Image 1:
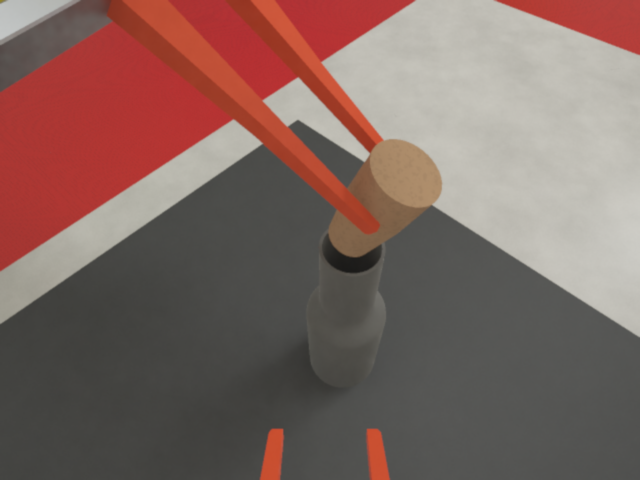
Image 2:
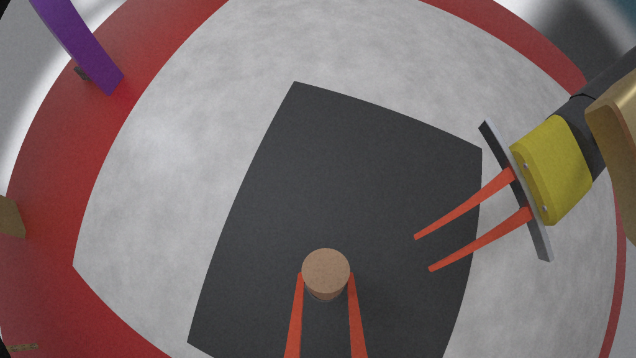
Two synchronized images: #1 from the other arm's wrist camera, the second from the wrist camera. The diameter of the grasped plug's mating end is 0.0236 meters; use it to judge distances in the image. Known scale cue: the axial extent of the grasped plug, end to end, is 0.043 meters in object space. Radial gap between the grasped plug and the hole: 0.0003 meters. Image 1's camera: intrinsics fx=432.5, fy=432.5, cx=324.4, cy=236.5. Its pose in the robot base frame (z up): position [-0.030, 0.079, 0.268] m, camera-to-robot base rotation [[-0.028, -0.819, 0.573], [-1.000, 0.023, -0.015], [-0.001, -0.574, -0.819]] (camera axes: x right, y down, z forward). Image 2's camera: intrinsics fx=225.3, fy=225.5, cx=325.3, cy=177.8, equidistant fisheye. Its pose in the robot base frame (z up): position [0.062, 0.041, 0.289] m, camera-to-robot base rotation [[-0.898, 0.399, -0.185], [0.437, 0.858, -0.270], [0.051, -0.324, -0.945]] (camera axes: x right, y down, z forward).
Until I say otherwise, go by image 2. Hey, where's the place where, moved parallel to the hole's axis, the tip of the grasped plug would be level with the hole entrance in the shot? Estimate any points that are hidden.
(325, 286)
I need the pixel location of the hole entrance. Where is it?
(325, 284)
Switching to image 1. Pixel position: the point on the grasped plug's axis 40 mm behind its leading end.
(401, 177)
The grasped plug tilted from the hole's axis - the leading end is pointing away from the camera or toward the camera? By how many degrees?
Away, 4°
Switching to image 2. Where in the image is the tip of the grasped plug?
(325, 287)
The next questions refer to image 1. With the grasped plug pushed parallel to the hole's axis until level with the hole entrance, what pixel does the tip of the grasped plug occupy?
(349, 246)
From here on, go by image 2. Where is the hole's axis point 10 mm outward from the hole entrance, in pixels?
(325, 286)
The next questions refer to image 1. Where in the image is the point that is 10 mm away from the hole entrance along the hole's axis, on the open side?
(353, 232)
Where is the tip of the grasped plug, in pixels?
(350, 235)
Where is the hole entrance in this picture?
(352, 247)
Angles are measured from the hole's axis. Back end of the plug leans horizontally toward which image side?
Right
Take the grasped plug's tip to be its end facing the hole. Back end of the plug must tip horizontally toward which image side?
Left
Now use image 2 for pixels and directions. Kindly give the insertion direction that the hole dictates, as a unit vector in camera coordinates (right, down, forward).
[-0.05, 0.32, 0.94]
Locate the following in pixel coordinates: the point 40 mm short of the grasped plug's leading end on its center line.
(325, 271)
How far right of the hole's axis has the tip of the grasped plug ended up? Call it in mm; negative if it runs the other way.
+0.1
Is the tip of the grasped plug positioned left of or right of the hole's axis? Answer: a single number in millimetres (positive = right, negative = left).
+0.1
